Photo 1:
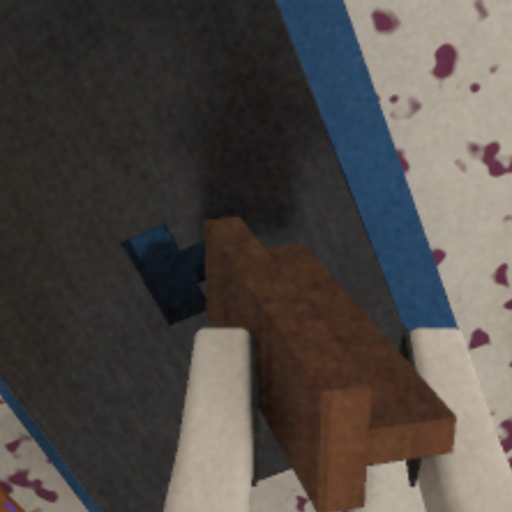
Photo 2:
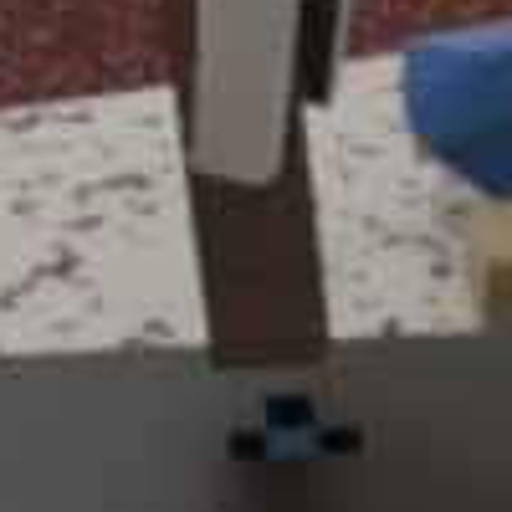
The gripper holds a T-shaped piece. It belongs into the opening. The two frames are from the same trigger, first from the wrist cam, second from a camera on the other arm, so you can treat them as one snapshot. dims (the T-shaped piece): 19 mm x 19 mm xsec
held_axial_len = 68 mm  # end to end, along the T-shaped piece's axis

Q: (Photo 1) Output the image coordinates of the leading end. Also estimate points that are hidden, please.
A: [253, 261]
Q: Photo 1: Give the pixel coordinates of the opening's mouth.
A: [195, 265]
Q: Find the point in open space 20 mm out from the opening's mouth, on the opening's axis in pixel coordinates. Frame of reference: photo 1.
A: [202, 323]
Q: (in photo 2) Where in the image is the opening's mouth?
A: [294, 423]
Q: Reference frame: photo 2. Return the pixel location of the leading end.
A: [285, 354]
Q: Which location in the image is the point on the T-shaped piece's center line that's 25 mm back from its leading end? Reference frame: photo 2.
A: [266, 206]
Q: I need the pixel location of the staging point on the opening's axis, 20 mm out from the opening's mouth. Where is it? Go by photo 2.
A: [292, 311]
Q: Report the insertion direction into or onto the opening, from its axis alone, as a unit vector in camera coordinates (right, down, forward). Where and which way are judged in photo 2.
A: [-0.03, 0.88, 0.47]
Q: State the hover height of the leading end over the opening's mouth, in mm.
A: 7.2 mm
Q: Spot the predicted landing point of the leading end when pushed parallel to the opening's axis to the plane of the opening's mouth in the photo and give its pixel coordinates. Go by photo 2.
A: [286, 392]
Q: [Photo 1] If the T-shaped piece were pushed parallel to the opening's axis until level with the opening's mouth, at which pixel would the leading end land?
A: [249, 242]
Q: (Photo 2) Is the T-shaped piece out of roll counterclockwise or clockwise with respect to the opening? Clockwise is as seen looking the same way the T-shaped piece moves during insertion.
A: Clockwise
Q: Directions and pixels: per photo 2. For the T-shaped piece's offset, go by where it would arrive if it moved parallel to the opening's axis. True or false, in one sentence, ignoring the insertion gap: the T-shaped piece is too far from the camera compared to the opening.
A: True, it is too far from the camera.
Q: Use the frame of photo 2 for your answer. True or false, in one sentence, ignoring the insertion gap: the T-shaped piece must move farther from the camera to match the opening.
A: False, it must not move farther from the camera.
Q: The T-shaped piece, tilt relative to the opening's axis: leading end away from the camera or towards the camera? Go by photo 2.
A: Towards
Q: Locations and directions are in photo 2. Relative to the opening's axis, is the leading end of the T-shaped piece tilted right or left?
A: Right
